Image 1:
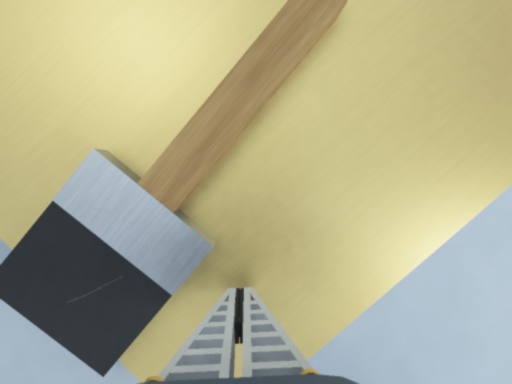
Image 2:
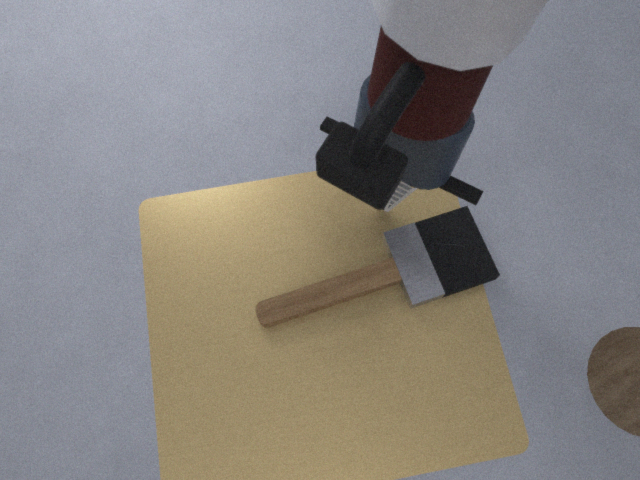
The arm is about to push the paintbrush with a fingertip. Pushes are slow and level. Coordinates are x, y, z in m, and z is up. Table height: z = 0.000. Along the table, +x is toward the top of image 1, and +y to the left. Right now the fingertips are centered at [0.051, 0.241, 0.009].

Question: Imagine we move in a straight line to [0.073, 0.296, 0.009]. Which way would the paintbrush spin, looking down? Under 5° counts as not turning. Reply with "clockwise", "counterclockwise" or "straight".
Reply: clockwise
